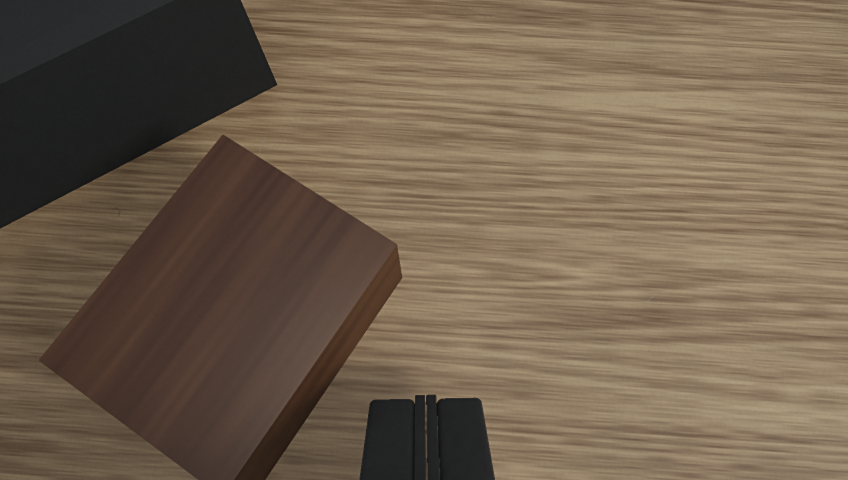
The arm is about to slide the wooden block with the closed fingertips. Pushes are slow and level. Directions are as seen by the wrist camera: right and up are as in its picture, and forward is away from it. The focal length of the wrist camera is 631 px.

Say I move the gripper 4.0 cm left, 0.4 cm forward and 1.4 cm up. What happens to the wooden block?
It slides, and turns clockwise by about 30° (seen from above).
